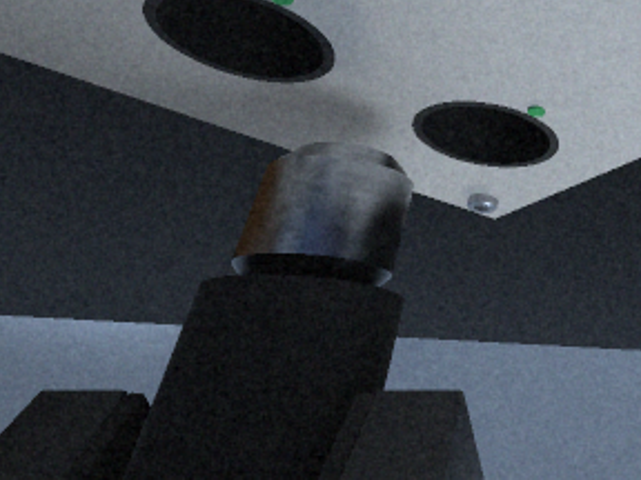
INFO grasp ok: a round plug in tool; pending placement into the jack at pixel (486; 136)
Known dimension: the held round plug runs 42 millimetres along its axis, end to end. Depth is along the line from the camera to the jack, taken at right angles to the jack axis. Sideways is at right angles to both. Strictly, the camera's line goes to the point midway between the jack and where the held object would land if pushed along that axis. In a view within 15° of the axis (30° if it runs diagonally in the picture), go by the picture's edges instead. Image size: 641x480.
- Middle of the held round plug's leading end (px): x=348, y=158
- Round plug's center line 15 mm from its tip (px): x=303, y=305
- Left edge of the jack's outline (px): x=422, y=122
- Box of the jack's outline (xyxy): [421, 105, 550, 163]
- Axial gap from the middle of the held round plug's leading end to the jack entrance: 6.4 mm
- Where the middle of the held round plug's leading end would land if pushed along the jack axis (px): x=368, y=108
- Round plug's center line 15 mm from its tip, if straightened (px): x=292, y=302
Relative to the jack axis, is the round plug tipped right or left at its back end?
Right
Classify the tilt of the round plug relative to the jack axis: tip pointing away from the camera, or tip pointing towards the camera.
Towards
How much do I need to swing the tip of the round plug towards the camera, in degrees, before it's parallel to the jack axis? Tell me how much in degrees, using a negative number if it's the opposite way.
-4
